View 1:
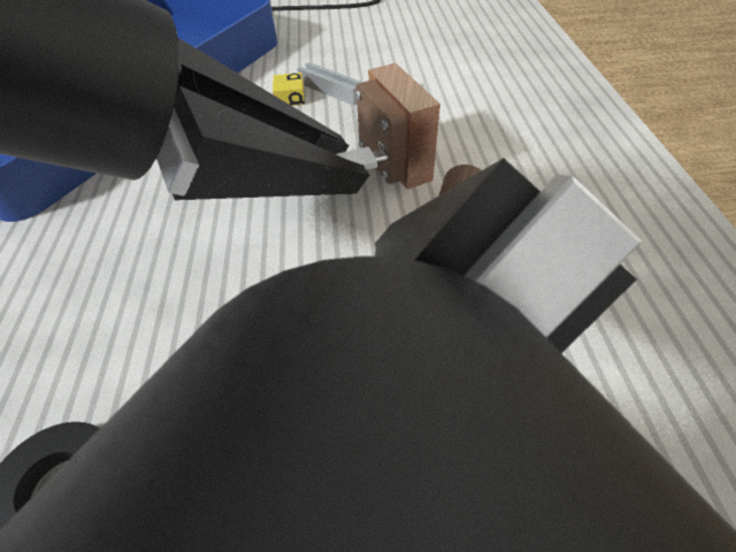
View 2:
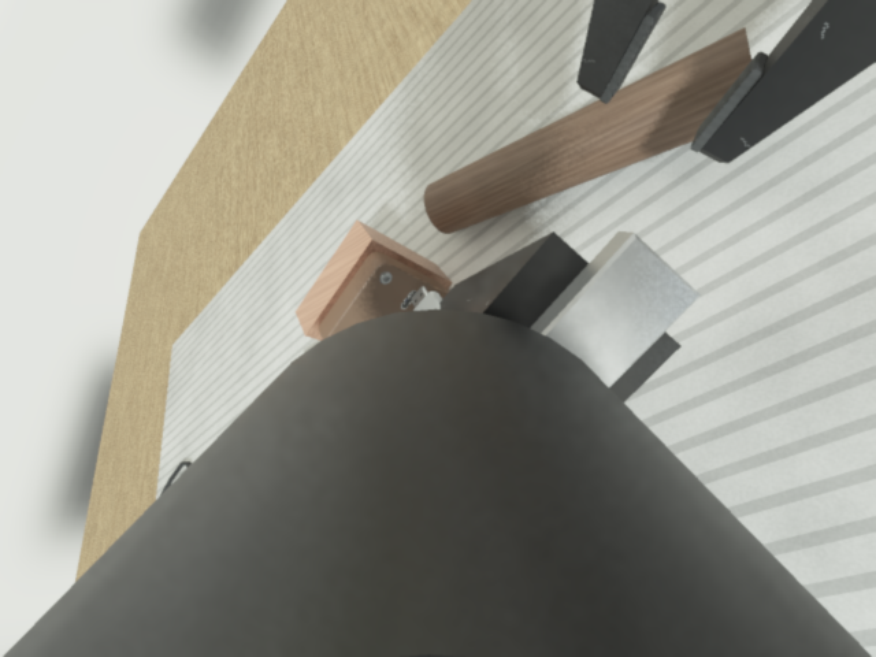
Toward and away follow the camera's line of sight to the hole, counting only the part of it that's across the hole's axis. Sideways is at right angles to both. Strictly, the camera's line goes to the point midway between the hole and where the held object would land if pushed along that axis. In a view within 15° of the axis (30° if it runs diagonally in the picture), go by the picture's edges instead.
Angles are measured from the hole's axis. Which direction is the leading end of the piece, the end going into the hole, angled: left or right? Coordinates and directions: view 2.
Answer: right
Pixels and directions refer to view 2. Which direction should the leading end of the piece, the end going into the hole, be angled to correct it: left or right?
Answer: left
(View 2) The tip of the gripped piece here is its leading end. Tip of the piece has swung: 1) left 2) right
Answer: 2
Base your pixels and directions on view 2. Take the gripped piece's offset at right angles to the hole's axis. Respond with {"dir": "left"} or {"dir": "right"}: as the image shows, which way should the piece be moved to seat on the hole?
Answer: {"dir": "left"}
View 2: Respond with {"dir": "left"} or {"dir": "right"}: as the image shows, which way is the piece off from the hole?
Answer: {"dir": "right"}
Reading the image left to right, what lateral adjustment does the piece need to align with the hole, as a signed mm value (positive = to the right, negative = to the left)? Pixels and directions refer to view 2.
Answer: -5 mm
